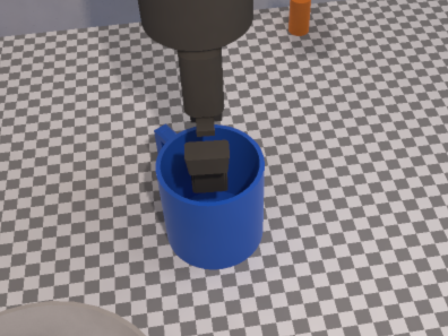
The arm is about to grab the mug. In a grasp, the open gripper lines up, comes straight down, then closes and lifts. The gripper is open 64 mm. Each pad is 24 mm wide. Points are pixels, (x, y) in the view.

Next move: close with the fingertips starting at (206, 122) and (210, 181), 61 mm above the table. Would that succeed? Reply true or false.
true
